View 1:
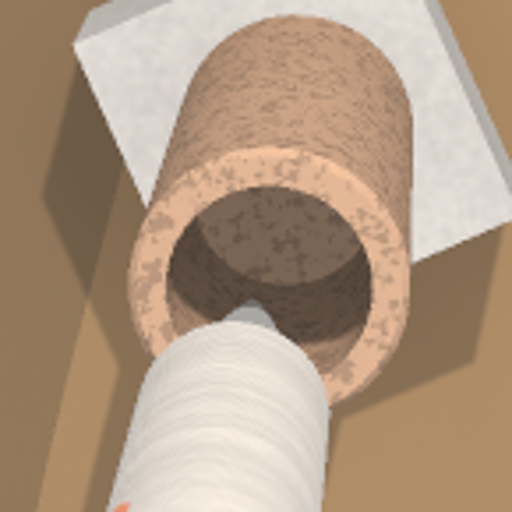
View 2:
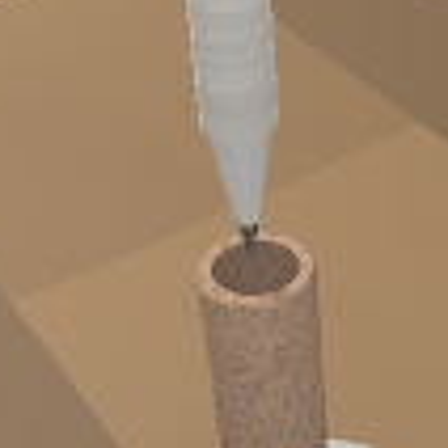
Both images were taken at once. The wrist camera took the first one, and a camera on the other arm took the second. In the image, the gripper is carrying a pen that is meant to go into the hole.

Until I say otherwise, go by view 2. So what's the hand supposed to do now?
It's lined up and straight, so push it straight in.
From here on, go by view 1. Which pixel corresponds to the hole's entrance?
(269, 288)
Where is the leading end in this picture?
(253, 307)
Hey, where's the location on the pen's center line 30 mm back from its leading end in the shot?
(217, 499)
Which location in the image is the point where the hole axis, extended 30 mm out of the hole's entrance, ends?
(238, 464)
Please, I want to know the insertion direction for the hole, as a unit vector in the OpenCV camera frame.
[0.01, -0.07, 1.00]
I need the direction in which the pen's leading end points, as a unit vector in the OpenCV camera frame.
[0.01, -0.08, 1.00]
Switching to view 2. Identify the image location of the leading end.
(250, 250)
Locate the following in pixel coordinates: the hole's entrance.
(255, 267)
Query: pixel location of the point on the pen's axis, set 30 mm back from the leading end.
(231, 27)
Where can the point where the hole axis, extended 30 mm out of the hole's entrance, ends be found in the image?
(234, 48)
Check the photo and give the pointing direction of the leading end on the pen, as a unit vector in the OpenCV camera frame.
[0.03, 0.81, 0.58]
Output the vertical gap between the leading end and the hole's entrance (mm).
3.1 mm
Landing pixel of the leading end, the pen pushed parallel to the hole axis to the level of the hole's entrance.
(252, 270)
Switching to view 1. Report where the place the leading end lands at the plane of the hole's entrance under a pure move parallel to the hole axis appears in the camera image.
(255, 292)
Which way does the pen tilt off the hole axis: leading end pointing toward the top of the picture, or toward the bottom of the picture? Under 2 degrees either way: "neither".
neither
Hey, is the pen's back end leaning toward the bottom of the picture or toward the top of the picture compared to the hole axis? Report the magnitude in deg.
down, 1 degree
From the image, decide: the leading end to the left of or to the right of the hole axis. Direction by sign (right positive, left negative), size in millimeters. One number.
-0.7
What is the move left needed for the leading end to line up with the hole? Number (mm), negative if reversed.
-0.7
